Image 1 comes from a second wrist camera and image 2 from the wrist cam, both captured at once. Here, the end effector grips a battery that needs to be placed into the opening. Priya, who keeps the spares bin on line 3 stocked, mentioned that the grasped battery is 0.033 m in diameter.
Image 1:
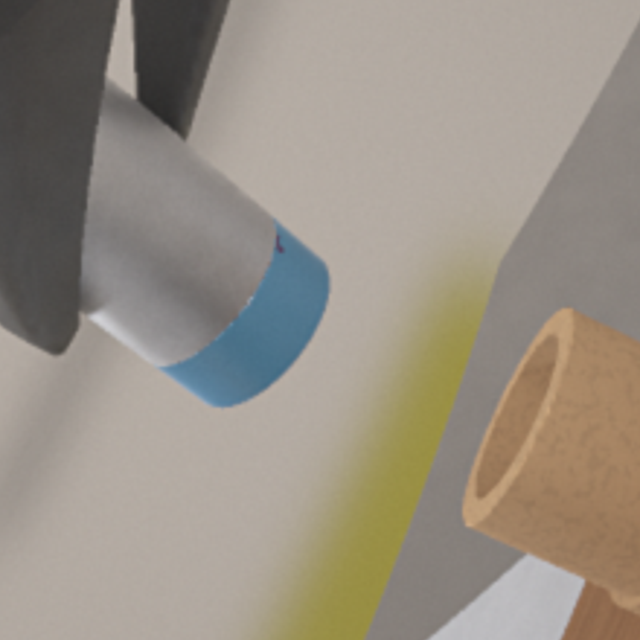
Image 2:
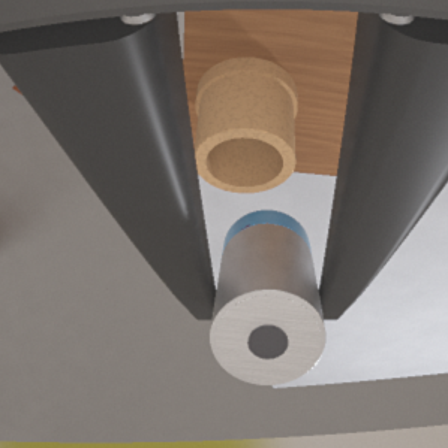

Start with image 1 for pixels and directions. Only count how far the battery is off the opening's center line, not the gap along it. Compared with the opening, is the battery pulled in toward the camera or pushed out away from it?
Pulled in
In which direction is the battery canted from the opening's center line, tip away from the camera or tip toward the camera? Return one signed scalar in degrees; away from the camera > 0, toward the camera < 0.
+32
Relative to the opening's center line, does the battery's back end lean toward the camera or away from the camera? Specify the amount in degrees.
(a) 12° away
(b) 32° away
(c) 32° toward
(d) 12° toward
c
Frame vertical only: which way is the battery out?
Toward the bottom
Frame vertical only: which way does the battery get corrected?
Toward the top
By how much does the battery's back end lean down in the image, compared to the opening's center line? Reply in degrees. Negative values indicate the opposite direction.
-12
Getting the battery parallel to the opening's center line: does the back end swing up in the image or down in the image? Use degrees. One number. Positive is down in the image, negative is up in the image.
+12
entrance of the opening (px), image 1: (516, 415)
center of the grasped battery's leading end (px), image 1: (262, 329)
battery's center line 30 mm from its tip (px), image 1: (138, 231)
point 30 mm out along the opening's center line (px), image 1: (376, 350)
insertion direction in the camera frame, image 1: [0.88, 0.41, -0.22]
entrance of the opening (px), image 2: (244, 163)
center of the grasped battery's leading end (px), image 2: (266, 249)
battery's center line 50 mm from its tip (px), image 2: (267, 320)
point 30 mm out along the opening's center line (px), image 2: (242, 218)
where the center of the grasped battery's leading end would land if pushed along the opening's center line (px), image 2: (266, 149)
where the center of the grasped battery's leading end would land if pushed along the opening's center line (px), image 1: (516, 448)
